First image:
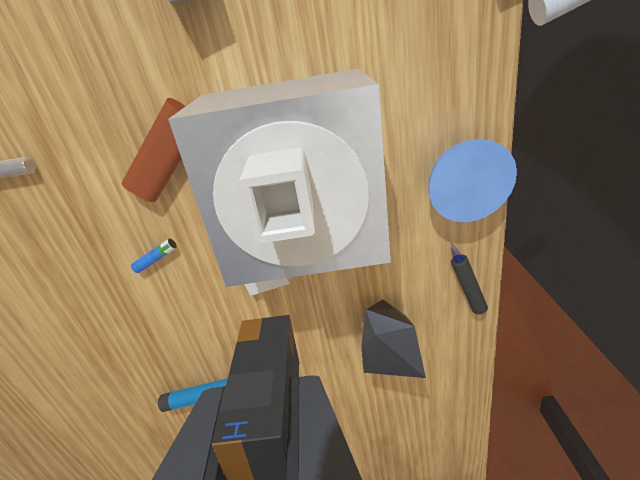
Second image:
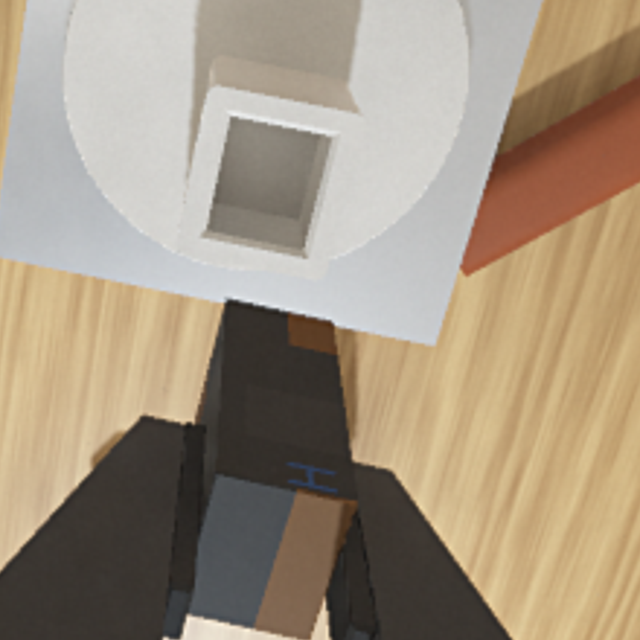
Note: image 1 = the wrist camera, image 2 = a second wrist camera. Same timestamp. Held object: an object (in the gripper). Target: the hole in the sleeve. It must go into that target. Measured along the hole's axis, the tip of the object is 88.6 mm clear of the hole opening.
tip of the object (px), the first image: (271, 341)
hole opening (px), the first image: (278, 208)
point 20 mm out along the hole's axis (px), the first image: (275, 227)
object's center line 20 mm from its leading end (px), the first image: (264, 397)
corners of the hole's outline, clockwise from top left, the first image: (251, 189), (294, 182), (303, 227), (263, 233)
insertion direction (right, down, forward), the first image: [-0.05, -0.50, 0.87]
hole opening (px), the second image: (268, 186)
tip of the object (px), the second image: (262, 368)
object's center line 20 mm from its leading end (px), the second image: (263, 458)
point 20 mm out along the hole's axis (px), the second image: (270, 215)
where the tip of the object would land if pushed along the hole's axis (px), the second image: (256, 180)
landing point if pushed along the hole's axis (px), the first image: (283, 209)
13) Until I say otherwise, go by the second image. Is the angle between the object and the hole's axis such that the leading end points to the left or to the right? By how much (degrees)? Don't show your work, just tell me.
1° right
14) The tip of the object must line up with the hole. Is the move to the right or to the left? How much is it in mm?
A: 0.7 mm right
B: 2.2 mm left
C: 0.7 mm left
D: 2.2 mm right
D
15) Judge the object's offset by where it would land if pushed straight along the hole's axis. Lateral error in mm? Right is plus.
-2.2 mm
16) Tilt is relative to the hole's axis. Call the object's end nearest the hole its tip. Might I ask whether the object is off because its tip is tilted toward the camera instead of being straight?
Yes
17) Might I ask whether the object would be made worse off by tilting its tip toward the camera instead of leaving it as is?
Yes
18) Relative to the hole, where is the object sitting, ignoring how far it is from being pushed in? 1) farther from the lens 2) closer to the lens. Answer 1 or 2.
2
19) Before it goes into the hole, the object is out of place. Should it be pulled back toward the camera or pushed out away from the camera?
Pushed out
